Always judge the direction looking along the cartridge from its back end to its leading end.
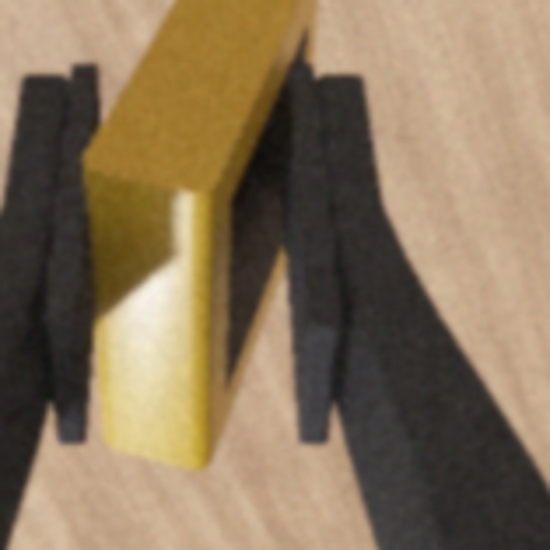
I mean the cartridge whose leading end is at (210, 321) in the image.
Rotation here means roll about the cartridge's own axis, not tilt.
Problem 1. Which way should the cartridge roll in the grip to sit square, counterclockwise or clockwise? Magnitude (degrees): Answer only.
counterclockwise, 18°
